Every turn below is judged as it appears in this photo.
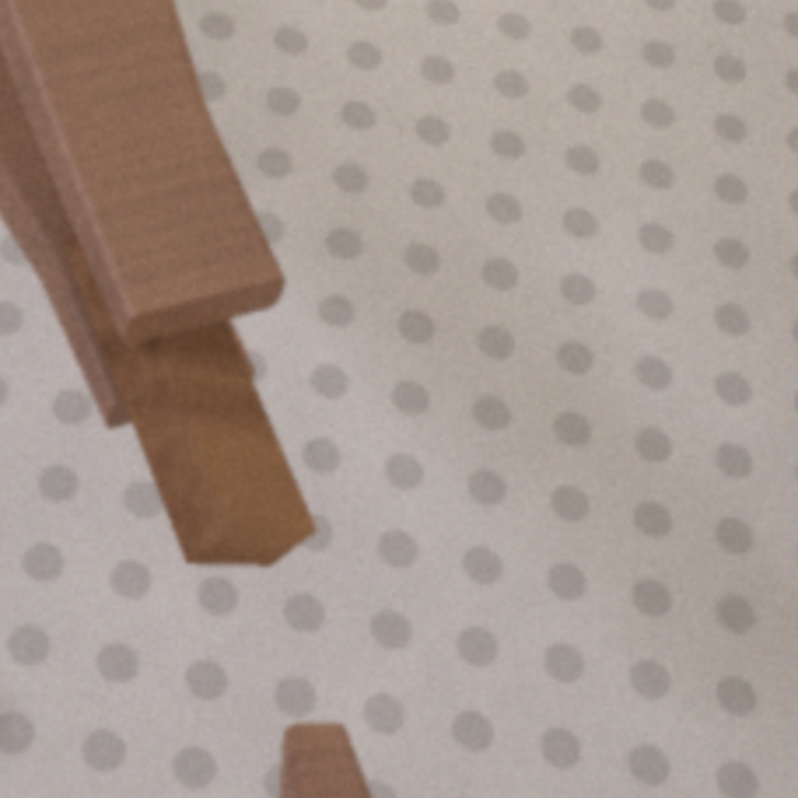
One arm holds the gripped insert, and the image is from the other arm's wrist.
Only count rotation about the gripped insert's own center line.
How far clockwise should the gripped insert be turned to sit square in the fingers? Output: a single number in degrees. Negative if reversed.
-32
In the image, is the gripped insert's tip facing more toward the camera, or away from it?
toward
